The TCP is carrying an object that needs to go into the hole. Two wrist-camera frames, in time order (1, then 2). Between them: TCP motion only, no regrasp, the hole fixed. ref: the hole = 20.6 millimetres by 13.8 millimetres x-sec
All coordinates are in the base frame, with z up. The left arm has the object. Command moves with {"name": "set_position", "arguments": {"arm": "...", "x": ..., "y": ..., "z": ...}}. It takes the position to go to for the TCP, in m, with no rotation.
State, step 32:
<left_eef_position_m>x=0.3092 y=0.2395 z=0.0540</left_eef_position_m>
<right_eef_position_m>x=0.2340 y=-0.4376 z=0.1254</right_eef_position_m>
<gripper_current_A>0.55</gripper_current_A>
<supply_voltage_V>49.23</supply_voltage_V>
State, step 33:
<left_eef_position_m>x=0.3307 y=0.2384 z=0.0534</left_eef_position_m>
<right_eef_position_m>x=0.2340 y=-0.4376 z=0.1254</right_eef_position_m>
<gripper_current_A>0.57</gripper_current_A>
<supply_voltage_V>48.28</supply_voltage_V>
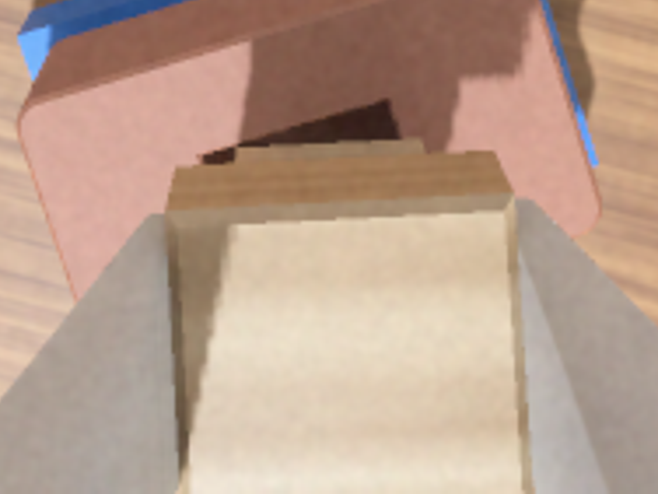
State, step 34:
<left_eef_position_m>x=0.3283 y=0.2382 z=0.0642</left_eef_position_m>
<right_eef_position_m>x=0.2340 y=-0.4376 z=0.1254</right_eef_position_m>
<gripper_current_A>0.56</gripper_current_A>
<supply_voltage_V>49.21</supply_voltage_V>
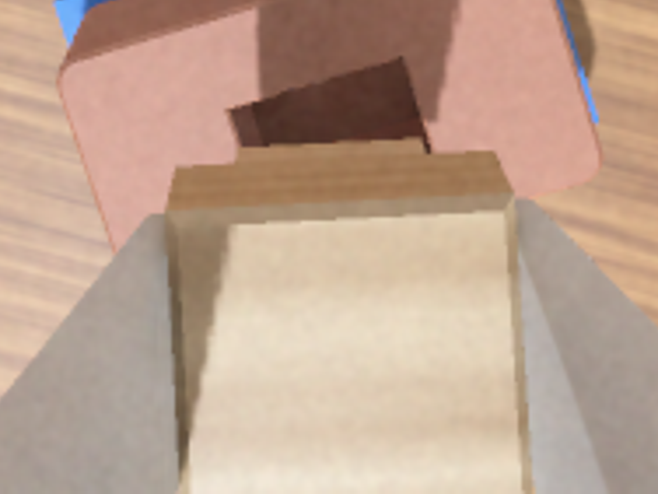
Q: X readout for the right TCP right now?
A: 0.2340

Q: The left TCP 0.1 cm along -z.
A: {"name": "set_position", "arguments": {"arm": "left", "x": 0.3283, "y": 0.2382, "z": 0.0632}}
